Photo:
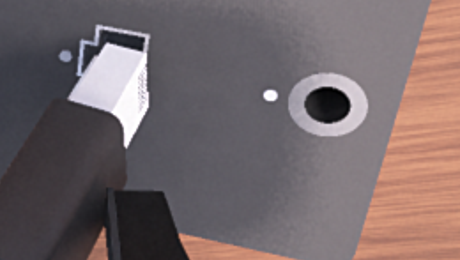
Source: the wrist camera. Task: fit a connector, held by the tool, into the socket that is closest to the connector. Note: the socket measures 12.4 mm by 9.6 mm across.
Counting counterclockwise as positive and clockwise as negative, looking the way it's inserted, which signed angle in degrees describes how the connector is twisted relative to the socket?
6°
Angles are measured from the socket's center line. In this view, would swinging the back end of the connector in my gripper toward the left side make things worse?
Yes
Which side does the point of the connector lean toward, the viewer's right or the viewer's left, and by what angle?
The viewer's right, 12°
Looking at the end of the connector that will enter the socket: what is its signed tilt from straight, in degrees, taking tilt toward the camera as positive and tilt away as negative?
13°
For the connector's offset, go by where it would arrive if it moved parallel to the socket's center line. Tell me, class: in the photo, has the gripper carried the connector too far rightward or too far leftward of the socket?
It has carried it too far rightward.
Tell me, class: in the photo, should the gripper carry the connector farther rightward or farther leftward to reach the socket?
It should carry it farther leftward.
